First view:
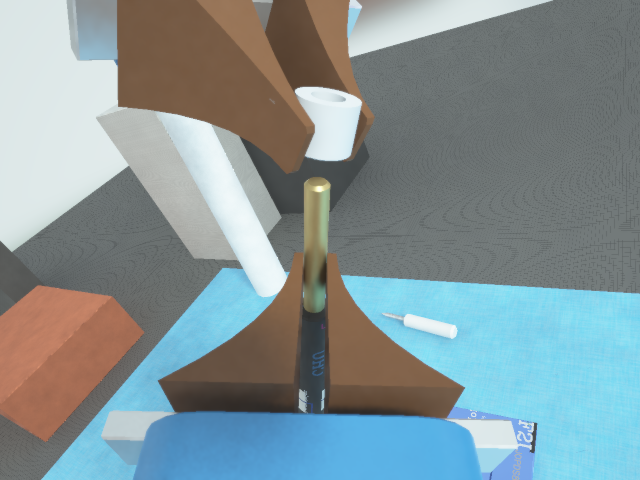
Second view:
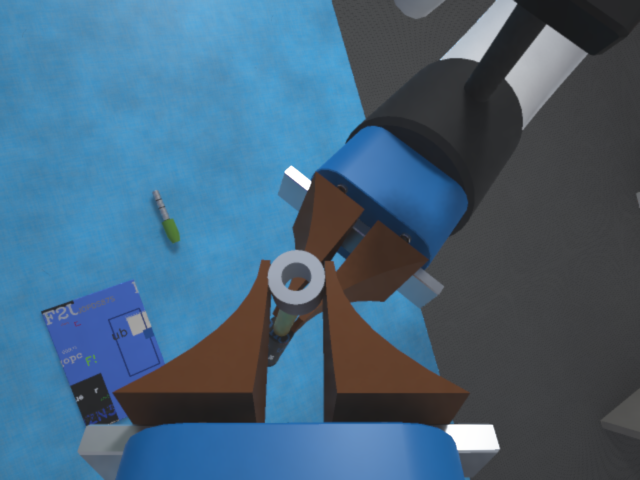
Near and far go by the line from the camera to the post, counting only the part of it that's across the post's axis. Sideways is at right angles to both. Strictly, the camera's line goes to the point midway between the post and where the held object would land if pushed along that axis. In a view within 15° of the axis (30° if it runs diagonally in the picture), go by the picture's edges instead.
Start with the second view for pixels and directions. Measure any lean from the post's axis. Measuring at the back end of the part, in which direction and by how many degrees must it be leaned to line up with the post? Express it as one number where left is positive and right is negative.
-9°

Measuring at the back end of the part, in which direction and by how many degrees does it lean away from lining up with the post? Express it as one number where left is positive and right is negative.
+9°

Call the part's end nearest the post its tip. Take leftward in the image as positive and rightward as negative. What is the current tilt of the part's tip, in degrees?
-9°
